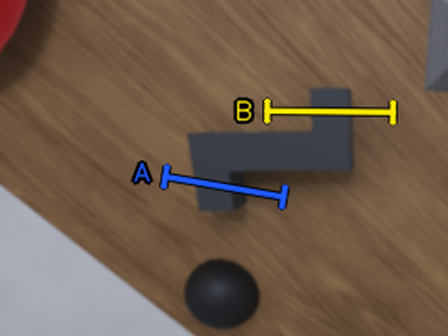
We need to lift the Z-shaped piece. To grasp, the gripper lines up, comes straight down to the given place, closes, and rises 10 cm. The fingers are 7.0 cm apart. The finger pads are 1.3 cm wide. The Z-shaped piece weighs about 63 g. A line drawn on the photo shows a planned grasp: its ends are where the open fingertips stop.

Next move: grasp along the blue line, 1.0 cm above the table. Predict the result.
It's held firmly, and lifts cleanly.
